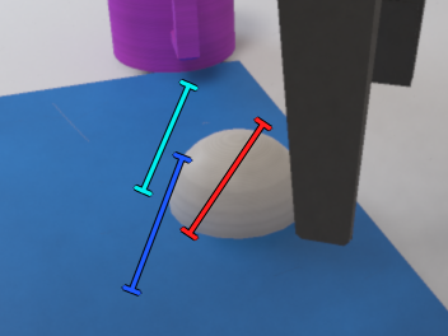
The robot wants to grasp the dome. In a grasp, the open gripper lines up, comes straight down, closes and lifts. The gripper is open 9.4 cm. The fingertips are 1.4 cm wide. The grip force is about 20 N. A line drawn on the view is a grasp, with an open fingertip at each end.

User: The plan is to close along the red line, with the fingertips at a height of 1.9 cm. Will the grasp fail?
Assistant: Yes.
